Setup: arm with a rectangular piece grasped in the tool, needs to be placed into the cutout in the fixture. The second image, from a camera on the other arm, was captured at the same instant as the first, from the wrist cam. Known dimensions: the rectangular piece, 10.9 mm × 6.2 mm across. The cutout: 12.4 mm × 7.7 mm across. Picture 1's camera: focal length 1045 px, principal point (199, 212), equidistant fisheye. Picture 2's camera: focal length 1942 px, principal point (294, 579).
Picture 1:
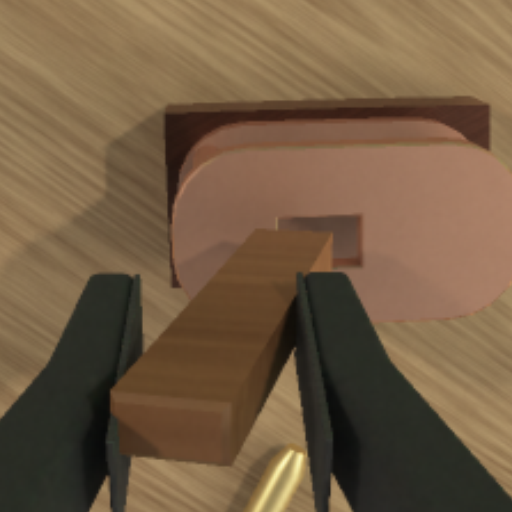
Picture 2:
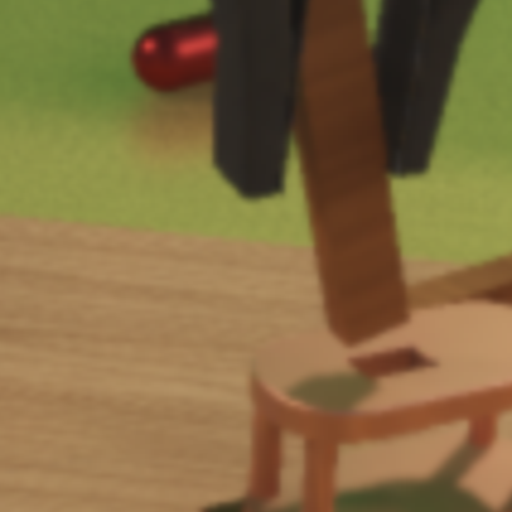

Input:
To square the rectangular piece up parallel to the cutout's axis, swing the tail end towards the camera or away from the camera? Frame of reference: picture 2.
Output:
away
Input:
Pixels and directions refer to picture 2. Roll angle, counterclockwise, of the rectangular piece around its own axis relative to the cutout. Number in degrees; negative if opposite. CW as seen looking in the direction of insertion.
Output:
-1
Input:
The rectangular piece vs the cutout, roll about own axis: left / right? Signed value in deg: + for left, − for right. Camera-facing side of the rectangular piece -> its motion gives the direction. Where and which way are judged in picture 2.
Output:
+1
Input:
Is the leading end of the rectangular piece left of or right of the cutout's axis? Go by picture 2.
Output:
left
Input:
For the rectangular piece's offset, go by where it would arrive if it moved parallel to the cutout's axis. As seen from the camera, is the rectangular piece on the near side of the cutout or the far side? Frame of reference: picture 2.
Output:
near
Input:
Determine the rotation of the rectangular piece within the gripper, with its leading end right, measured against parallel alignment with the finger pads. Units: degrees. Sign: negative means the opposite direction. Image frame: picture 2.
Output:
+14
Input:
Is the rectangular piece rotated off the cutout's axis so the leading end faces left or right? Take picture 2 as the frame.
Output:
right
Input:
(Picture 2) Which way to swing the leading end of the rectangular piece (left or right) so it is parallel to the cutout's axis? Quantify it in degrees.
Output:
left, 12°
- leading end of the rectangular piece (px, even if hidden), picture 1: (294, 250)
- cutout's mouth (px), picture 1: (319, 242)
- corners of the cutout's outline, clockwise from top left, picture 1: (277, 218), (361, 215), (361, 266), (278, 269)
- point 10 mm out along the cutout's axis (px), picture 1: (326, 260)
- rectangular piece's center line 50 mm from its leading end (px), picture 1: (202, 382)
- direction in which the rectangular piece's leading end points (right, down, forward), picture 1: [0.26, -0.22, 0.94]
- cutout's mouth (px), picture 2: (391, 361)
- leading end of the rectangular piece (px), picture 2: (369, 329)
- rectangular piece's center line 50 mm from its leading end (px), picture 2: (320, 21)
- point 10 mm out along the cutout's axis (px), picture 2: (396, 301)
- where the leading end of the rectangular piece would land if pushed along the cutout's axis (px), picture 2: (366, 364)
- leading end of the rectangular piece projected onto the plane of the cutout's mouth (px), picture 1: (291, 240)
